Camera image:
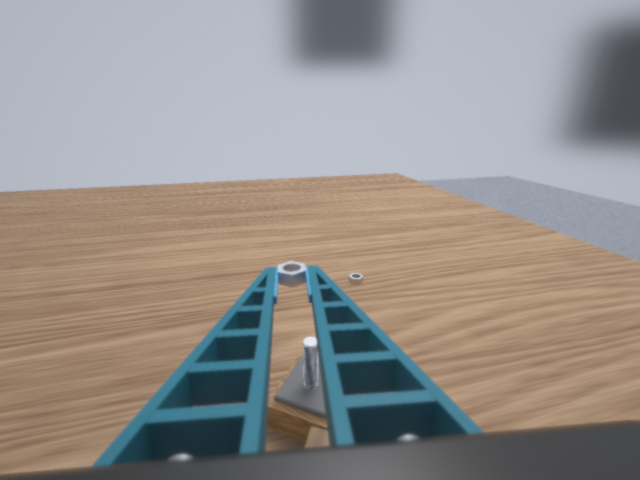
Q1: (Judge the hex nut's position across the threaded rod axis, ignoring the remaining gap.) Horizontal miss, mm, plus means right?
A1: -8.5 mm
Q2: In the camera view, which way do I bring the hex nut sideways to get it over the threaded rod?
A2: To the right
